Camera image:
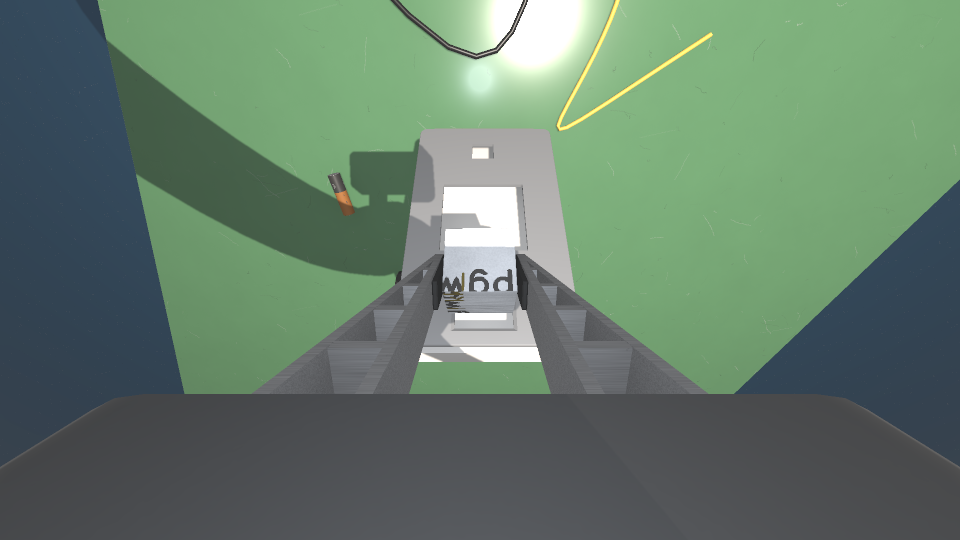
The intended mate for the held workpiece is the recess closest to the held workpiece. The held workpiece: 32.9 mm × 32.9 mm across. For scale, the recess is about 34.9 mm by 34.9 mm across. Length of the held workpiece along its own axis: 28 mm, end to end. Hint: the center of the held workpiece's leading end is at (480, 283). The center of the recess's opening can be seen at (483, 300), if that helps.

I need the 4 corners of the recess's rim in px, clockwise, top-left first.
(456, 275), (511, 275), (513, 327), (454, 327)
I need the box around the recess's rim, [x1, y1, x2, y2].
[454, 275, 513, 327]
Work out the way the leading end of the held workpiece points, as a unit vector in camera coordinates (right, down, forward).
[0.02, 0.46, 0.89]
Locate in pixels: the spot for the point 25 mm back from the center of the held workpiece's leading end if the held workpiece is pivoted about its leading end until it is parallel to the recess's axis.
(480, 259)
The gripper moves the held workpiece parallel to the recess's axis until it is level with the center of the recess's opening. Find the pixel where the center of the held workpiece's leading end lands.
(480, 304)
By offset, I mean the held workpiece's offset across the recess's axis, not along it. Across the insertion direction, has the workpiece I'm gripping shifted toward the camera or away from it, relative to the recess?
It has shifted toward the camera.
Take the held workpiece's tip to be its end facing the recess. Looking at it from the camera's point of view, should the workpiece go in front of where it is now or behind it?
behind
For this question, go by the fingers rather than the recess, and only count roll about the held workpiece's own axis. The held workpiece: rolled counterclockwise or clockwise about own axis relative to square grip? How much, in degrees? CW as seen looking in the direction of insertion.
0°
